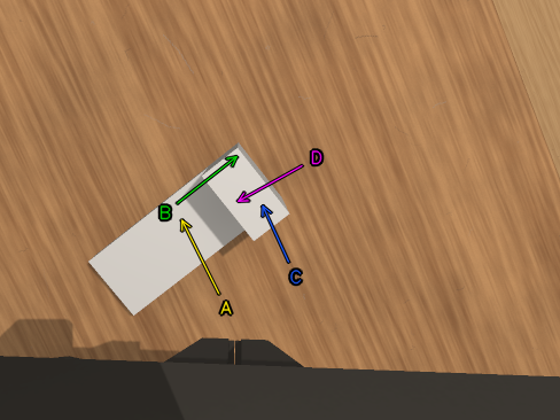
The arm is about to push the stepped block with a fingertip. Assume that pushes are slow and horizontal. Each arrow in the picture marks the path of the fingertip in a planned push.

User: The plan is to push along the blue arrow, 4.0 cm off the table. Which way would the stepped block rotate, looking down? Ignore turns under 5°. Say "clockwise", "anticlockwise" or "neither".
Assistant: anticlockwise
